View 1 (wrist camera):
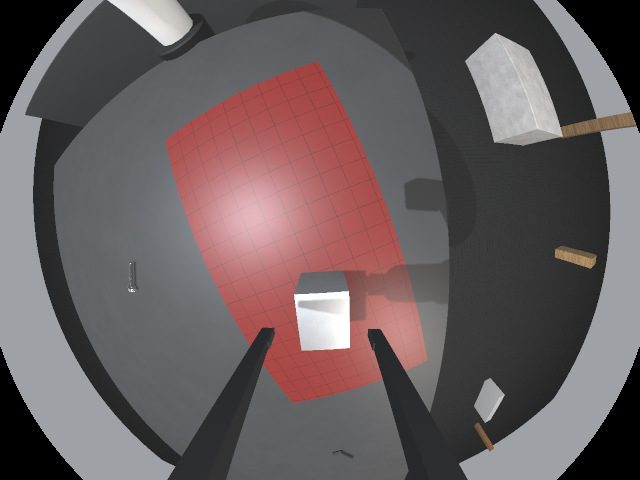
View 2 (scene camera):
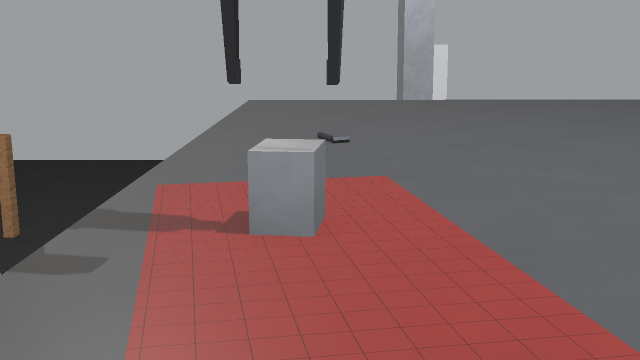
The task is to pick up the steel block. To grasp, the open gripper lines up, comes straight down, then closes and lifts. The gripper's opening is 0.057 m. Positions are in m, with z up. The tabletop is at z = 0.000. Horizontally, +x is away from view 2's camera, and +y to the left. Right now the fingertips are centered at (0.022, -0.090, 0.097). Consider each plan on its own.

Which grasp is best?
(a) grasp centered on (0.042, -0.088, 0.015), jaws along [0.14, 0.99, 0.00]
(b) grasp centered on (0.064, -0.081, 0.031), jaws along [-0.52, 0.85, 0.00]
(a)

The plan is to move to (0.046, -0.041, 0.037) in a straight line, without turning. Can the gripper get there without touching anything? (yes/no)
no

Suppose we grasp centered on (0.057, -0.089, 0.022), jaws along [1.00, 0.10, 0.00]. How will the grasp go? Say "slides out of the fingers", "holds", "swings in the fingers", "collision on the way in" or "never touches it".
collision on the way in

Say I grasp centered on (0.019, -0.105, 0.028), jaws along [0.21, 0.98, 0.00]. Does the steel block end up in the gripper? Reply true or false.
false

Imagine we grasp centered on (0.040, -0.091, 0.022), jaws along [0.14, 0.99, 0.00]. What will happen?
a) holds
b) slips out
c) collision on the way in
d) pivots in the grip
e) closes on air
a

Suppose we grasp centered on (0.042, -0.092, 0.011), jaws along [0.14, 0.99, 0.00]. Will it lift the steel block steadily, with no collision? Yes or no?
Yes

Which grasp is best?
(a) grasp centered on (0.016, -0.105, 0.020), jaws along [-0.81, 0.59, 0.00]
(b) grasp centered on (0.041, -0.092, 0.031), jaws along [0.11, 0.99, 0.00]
(b)

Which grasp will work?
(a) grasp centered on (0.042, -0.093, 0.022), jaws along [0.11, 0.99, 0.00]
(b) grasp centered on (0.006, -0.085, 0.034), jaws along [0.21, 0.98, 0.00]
(a)

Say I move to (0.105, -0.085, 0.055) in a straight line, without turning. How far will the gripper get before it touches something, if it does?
All the way

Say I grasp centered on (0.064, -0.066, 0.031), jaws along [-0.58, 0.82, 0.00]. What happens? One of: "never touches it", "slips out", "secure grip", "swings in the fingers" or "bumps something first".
slips out

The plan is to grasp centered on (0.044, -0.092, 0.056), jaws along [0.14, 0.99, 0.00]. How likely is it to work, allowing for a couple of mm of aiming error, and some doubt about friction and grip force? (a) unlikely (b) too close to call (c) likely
b

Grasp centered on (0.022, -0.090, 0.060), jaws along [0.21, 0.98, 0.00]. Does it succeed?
No

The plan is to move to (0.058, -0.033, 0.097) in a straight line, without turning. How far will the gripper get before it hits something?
All the way

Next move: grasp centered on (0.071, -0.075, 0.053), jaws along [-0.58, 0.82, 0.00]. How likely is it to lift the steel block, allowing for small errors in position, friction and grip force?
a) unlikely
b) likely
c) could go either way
a
